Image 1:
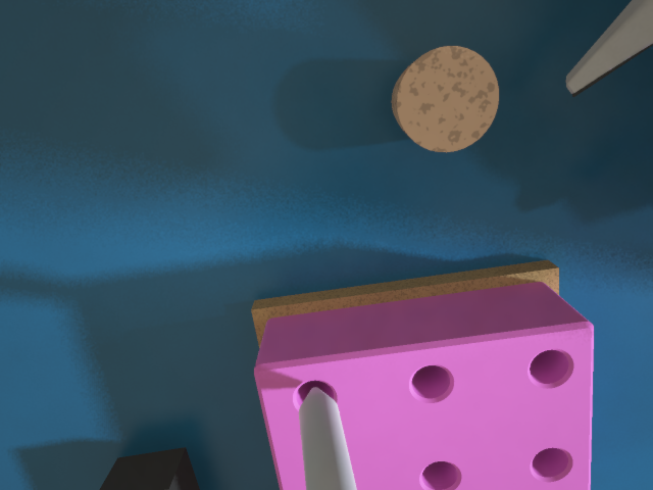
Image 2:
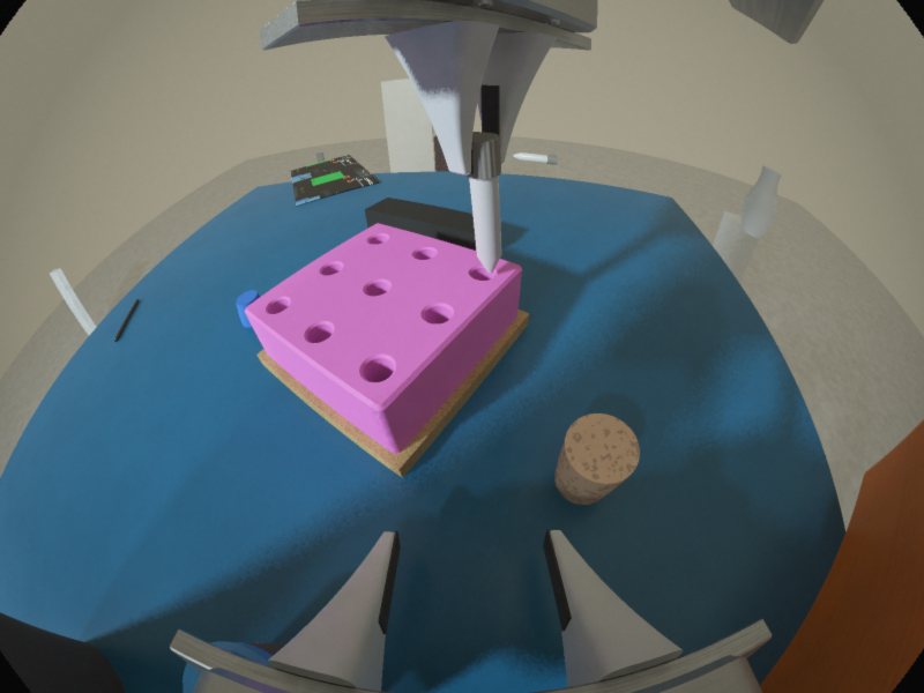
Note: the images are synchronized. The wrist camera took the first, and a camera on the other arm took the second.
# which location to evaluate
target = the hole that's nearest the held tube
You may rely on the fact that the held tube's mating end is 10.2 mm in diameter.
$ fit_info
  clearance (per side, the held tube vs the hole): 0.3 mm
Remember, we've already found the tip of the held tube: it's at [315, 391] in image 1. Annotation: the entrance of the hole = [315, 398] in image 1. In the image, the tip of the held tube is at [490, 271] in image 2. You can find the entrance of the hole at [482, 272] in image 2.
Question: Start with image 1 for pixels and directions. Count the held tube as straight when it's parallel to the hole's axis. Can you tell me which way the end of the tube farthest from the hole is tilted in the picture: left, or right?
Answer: Right
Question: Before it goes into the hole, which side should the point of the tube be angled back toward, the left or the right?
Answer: It should be angled back toward the right.
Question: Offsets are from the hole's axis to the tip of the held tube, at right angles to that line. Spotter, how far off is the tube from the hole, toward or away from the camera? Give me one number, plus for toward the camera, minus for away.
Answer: +4 mm
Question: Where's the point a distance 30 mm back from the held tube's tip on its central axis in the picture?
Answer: [328, 473]
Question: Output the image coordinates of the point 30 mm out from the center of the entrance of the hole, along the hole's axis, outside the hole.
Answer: [311, 482]
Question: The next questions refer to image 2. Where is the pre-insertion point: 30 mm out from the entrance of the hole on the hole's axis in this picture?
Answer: [483, 209]
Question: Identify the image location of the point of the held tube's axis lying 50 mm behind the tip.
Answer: [482, 159]
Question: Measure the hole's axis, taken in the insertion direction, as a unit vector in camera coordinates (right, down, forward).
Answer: [0.03, 0.71, 0.71]
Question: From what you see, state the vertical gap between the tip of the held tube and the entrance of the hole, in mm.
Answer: 3 mm
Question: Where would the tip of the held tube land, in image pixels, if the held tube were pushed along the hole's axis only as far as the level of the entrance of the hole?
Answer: [490, 276]
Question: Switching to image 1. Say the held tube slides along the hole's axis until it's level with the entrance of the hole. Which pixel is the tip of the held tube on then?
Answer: [315, 385]
